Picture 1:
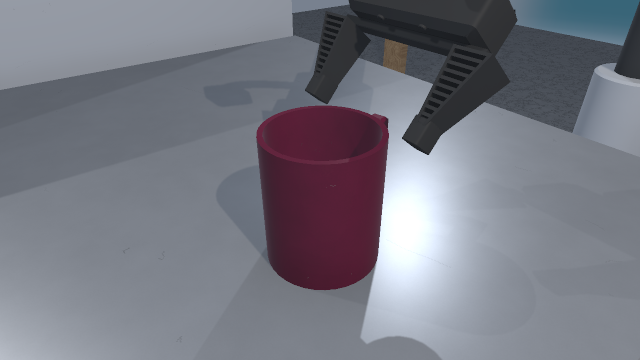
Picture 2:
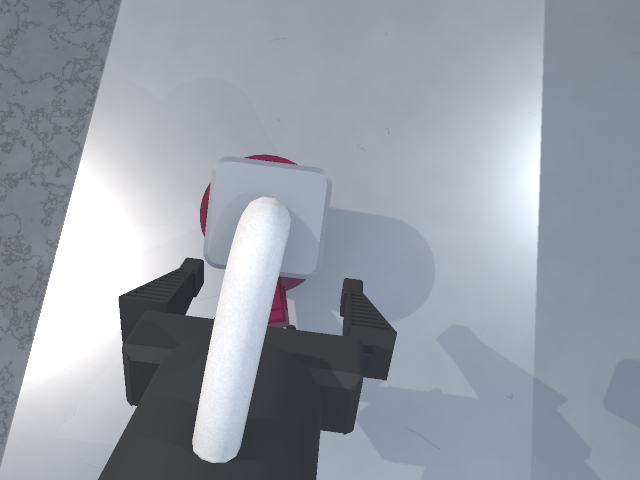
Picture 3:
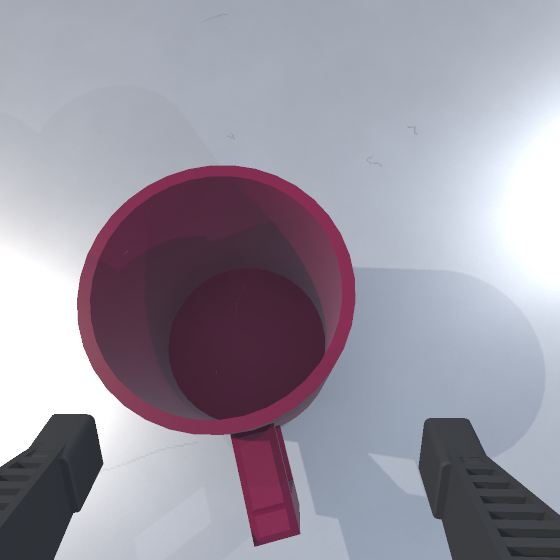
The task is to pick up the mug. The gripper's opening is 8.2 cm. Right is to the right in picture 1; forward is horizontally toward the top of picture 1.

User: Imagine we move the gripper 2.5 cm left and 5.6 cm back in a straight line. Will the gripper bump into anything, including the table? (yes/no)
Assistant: yes
